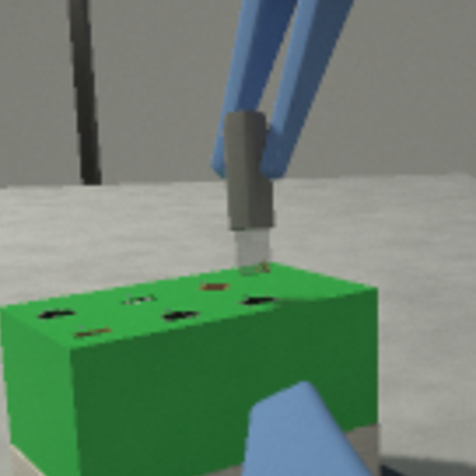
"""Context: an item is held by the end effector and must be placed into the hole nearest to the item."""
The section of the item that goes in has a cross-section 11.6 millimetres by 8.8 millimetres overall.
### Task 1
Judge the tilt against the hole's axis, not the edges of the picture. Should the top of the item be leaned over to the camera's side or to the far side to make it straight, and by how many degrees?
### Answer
To the camera's side, 9 degrees.
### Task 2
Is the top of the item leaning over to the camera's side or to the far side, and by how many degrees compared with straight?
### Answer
To the far side, 9 degrees.
